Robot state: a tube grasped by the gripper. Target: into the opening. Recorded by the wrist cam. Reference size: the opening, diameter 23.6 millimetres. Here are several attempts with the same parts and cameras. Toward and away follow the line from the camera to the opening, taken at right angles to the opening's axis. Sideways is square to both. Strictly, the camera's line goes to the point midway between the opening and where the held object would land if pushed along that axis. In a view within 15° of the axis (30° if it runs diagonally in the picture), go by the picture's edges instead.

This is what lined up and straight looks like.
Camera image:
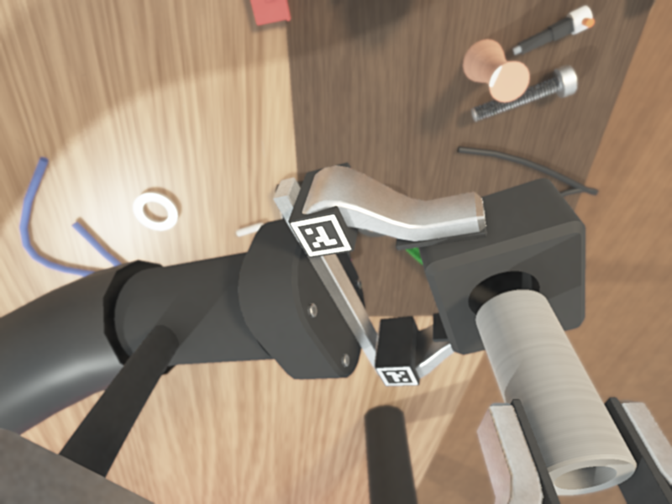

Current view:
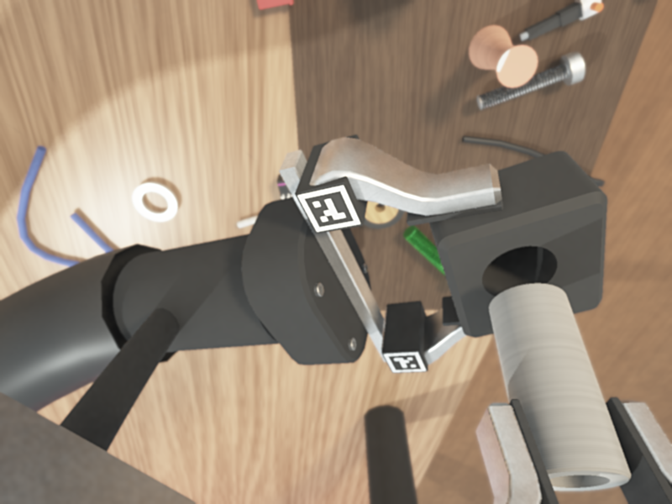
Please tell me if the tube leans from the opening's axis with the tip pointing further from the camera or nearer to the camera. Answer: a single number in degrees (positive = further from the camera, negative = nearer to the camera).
-5.2

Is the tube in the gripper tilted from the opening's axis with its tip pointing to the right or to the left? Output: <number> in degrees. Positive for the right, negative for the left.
+8.8

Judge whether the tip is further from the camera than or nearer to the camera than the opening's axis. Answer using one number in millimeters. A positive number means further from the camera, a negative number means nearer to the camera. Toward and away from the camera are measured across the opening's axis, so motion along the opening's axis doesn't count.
+4

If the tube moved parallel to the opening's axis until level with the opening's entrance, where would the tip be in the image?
(516, 283)

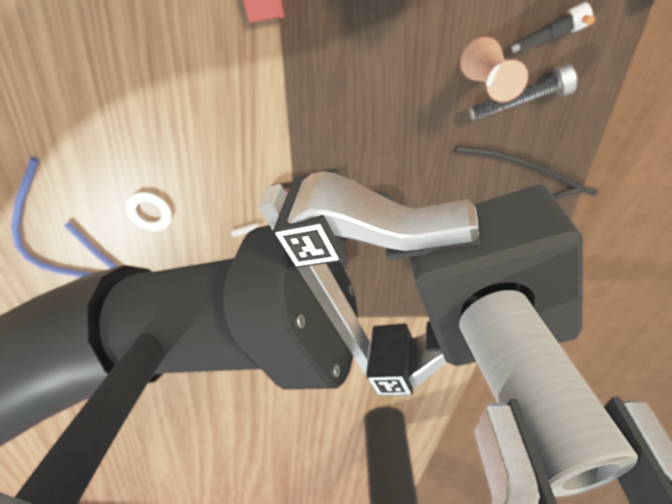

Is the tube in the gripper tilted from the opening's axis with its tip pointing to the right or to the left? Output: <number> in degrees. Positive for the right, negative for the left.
-7.9

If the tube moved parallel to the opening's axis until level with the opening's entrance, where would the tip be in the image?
(491, 309)

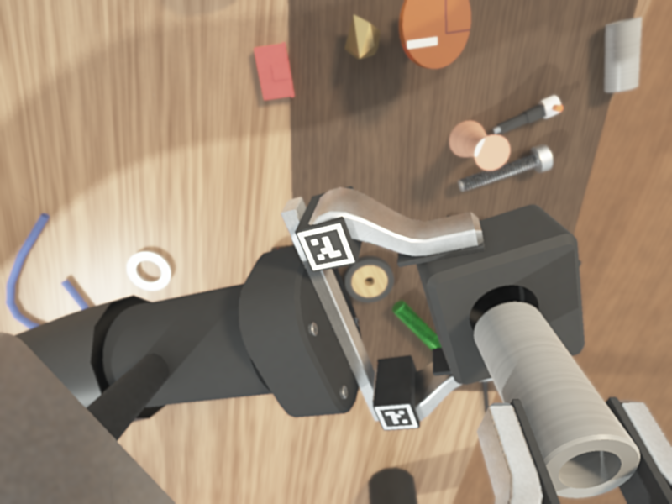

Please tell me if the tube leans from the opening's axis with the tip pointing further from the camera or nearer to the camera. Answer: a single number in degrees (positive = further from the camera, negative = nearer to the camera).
+1.0

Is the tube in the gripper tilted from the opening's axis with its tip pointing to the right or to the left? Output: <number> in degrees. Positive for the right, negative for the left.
+1.1

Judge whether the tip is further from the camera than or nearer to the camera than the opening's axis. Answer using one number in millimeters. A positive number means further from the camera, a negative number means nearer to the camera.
+2

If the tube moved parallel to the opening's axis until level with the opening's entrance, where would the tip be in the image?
(501, 319)

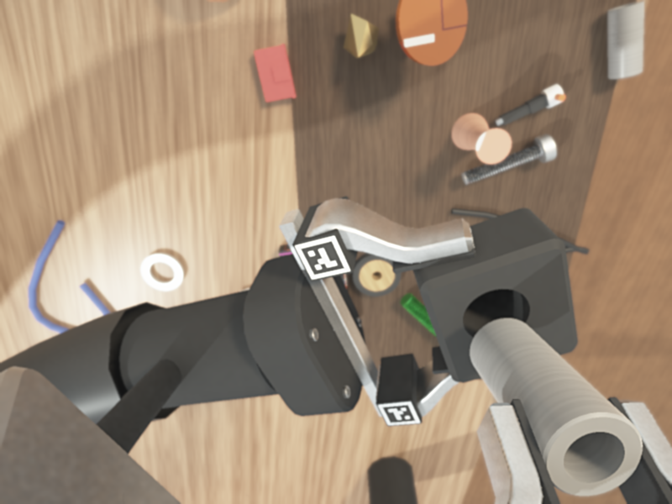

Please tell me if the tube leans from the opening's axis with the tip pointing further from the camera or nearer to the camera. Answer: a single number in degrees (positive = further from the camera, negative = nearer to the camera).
+12.8

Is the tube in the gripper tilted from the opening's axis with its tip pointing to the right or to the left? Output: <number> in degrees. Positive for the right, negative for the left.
-7.7

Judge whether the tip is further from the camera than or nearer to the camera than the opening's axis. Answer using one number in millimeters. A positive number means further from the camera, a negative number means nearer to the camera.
+5

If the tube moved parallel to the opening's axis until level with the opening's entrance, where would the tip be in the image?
(492, 328)

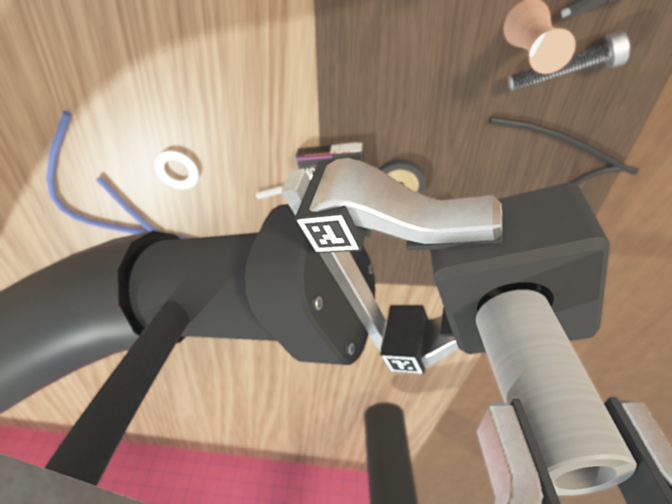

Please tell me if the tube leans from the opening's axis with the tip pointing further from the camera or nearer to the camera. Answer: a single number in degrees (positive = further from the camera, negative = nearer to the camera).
+3.9

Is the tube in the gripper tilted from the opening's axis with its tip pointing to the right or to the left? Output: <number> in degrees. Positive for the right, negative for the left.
-6.8

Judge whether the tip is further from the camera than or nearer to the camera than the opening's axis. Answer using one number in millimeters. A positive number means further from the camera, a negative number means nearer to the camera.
+1

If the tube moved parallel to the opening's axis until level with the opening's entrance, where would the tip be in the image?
(509, 307)

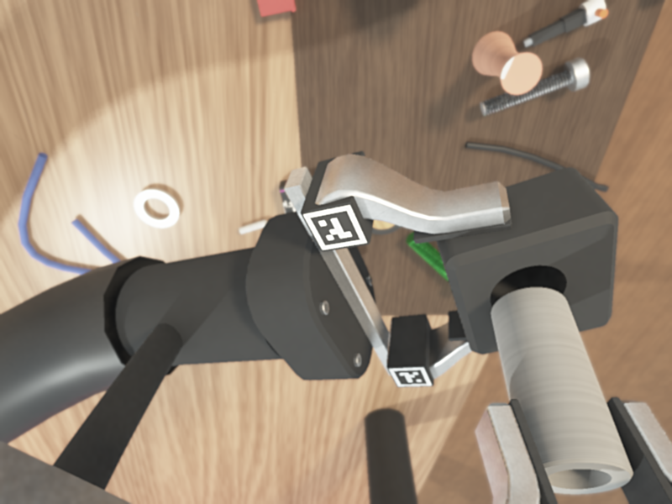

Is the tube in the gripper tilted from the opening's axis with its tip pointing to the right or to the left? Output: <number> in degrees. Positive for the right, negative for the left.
+7.5

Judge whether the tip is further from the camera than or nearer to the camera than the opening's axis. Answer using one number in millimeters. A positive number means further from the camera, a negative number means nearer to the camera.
+4

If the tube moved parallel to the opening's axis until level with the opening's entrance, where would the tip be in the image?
(524, 302)

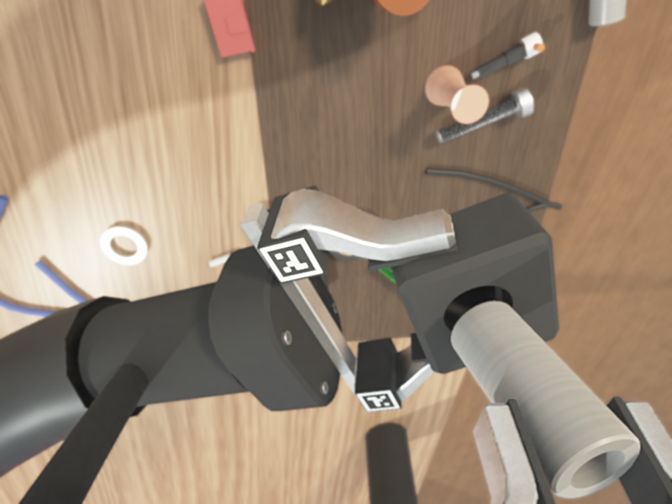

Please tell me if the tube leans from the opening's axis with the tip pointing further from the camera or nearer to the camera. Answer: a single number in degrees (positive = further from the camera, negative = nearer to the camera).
+1.9

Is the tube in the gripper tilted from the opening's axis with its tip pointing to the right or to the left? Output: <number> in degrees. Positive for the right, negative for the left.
-10.2

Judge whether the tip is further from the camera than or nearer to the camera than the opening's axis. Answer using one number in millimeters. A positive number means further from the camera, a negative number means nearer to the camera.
+2

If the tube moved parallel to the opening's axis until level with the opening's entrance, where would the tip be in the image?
(476, 316)
